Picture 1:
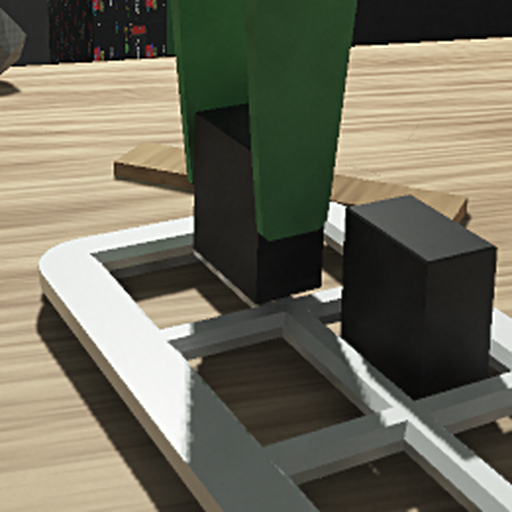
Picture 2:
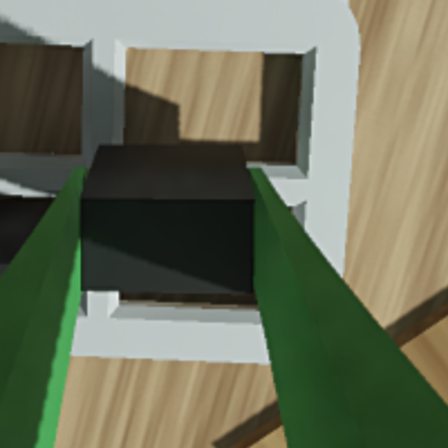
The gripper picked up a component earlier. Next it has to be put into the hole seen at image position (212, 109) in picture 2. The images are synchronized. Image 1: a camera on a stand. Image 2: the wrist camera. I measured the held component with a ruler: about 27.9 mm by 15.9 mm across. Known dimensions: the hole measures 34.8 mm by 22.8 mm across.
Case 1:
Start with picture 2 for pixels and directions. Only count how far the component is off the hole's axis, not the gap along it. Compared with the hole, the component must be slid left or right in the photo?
Right
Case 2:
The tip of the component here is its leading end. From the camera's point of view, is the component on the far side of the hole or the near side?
The far side
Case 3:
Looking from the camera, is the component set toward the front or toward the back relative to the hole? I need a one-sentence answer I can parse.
It is set toward the back.
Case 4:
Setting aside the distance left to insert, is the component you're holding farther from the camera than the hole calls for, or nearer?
Farther
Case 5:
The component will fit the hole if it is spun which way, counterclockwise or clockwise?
clockwise
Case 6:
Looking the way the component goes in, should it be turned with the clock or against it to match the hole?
With it
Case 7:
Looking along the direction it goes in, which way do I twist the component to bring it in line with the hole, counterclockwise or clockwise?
Twist it 2° clockwise.
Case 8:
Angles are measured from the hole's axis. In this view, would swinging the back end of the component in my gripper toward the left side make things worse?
Yes
